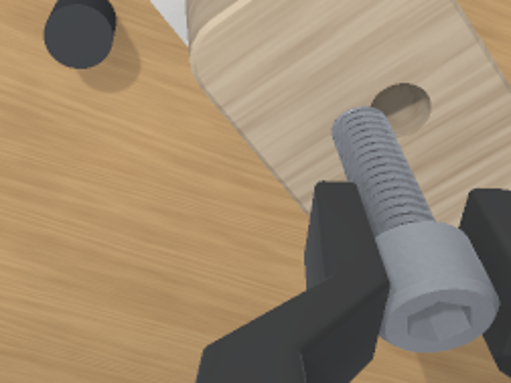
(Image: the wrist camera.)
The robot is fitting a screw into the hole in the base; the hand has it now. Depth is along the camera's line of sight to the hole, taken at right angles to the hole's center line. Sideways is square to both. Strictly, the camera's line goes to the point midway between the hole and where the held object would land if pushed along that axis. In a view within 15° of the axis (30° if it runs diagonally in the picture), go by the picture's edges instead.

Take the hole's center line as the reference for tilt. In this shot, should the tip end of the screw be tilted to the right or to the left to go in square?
It should be tilted to the left.
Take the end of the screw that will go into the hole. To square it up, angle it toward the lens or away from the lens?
Away from the lens
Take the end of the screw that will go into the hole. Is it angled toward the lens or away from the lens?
Toward the lens
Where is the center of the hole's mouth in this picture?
(400, 110)
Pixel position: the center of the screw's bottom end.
(359, 127)
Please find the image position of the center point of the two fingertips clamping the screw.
(404, 226)
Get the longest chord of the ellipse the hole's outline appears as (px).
64
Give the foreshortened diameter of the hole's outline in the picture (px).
52
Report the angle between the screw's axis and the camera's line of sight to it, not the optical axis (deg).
44.3
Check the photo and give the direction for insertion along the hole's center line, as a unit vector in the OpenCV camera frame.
[0.01, -0.39, 0.92]
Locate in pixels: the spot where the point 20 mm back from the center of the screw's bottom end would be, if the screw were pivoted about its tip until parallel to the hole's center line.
(389, 183)
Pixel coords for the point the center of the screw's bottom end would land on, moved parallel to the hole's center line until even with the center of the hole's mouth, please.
(353, 117)
